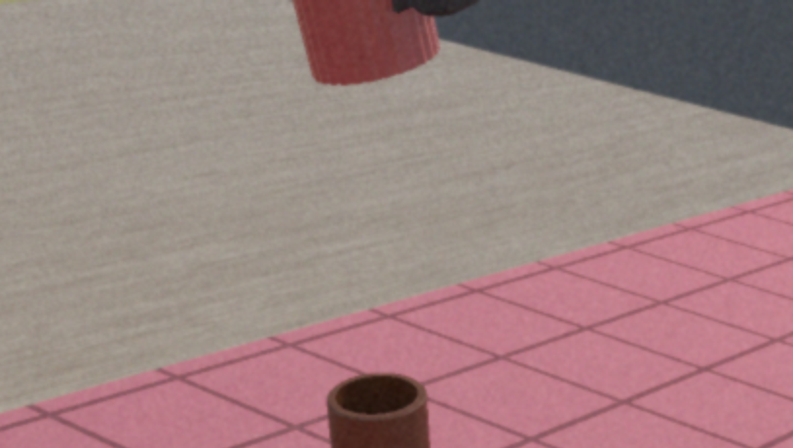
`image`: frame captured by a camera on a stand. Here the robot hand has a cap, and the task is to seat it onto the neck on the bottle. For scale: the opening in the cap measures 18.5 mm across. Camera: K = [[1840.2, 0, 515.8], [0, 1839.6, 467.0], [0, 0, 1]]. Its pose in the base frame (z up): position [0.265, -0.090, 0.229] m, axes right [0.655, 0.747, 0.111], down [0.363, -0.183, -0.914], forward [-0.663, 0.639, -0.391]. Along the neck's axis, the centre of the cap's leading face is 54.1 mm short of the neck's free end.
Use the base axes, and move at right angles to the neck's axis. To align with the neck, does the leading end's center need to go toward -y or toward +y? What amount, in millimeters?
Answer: 13.2 mm -y
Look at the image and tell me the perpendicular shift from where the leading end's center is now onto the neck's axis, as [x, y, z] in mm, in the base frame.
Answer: [11.8, -13.2, -2.5]
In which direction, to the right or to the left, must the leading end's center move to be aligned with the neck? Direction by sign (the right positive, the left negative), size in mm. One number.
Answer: -4.0
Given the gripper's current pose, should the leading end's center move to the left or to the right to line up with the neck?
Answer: left
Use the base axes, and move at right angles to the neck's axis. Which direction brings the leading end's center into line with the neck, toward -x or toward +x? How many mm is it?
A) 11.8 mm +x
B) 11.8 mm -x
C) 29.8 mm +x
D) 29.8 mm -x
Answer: A
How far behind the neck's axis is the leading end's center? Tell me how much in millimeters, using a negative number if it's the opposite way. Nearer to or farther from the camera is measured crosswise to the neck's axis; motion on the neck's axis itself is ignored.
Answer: 17.4
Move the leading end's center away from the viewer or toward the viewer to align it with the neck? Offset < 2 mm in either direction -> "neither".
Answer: toward
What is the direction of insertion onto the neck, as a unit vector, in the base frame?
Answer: [0.00, 0.18, -0.98]
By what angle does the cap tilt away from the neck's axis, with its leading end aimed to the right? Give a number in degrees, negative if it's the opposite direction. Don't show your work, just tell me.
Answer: 10
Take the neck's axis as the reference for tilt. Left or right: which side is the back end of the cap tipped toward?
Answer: Left
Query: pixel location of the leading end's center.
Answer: (376, 61)
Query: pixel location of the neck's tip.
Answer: (376, 394)
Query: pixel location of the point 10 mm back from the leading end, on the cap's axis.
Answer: (362, 3)
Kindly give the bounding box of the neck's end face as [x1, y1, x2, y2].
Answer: [326, 371, 427, 418]
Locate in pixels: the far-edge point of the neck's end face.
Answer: (375, 371)
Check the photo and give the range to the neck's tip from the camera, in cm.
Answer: 32.3 cm
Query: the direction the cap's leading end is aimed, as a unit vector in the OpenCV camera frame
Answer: [0.20, 0.85, 0.49]
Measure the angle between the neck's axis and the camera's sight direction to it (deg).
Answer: 62
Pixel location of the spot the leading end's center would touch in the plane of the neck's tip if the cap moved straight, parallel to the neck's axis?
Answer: (396, 349)
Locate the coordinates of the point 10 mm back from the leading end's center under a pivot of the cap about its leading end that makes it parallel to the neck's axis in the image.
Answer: (372, 2)
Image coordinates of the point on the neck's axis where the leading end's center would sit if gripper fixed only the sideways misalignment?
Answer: (353, 96)
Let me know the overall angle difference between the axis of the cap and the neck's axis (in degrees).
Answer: 10
